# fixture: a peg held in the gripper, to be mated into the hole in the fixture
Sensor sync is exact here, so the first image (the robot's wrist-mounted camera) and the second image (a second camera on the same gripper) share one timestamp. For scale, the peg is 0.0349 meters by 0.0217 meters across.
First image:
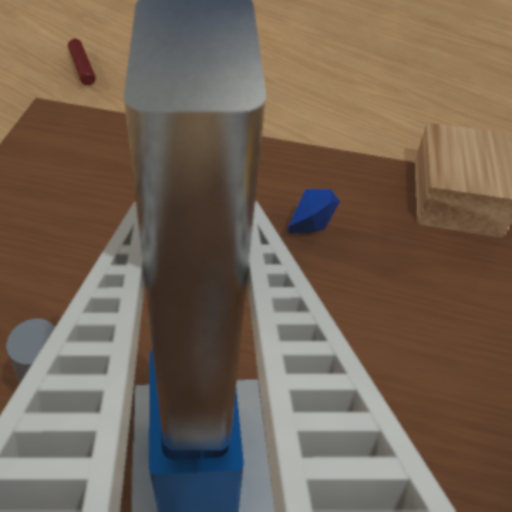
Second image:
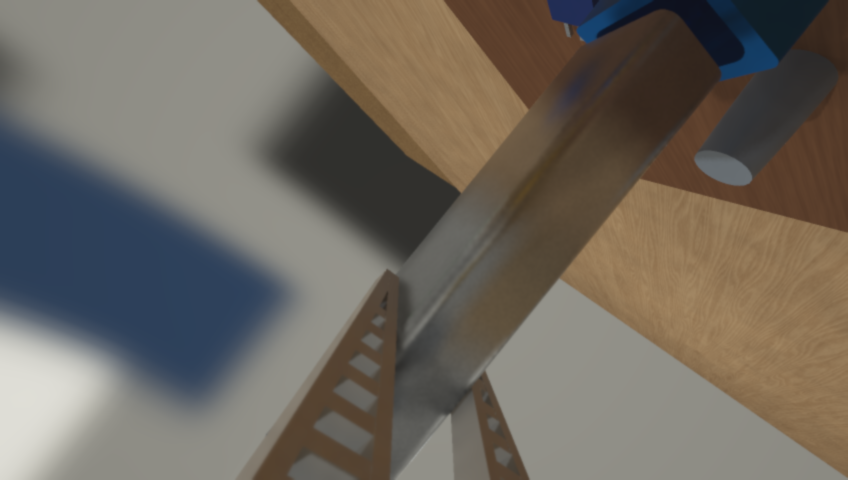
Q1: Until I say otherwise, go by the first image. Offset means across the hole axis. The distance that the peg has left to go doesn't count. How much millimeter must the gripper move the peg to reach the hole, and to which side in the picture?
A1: 1 mm to the left
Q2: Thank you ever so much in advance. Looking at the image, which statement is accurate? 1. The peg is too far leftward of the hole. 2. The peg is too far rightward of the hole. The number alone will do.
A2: 2
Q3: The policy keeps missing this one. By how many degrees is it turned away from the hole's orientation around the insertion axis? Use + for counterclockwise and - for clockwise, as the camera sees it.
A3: -2°
